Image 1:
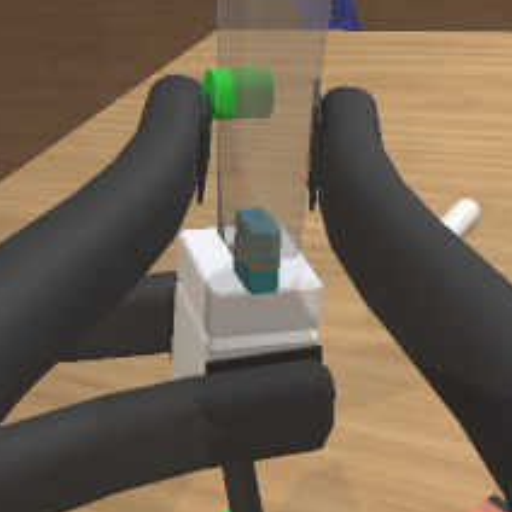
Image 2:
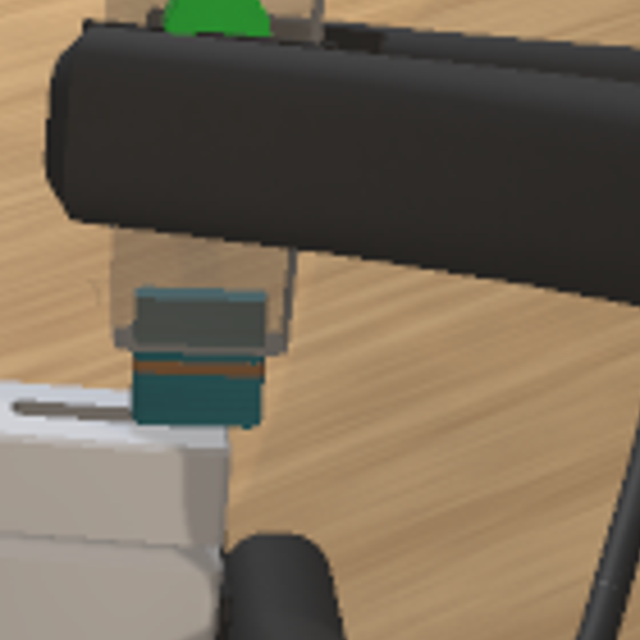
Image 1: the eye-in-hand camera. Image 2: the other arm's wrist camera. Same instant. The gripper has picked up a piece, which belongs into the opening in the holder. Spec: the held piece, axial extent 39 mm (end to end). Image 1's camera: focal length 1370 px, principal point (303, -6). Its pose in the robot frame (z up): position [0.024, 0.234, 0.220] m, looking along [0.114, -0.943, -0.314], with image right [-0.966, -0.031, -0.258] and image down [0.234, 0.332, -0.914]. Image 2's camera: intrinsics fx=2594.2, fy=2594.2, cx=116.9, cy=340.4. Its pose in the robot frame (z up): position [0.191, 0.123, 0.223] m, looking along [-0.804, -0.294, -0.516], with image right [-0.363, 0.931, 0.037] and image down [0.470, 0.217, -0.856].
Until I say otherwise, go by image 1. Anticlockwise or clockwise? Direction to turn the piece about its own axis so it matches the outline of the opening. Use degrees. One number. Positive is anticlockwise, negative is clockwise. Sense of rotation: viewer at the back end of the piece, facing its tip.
-0.7
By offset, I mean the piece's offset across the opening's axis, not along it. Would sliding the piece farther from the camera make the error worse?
No
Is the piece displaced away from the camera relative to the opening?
No
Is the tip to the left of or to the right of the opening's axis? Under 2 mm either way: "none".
none
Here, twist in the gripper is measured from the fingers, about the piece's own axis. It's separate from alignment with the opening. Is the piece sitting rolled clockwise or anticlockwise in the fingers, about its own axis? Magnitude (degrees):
18.2 deg anticlockwise
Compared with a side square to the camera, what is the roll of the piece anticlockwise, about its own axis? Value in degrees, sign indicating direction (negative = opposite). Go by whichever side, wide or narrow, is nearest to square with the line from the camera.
18.2
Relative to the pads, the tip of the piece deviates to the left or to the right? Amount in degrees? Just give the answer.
0.3 deg right
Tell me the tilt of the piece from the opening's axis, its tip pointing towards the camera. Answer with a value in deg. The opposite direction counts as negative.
2.4
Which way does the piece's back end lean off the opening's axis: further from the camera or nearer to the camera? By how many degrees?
2.4 deg further
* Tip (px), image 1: (255, 280)
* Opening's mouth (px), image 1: (248, 256)
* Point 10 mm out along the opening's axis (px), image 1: (253, 187)
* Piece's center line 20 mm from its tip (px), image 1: (264, 132)
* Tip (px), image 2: (195, 420)
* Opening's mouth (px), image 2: (78, 411)
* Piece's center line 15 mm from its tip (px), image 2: (205, 187)
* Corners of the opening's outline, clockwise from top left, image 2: (13, 399), (144, 409), (144, 424), (10, 414)
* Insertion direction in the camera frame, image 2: [-0.08, 0.98, 0.20]
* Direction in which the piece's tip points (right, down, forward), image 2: [-0.04, 0.98, 0.20]
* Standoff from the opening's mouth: 0.000 m
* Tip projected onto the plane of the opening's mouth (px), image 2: (195, 425)
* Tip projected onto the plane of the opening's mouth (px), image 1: (254, 282)
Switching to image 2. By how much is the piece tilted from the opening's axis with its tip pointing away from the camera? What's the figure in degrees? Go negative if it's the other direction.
-0.4
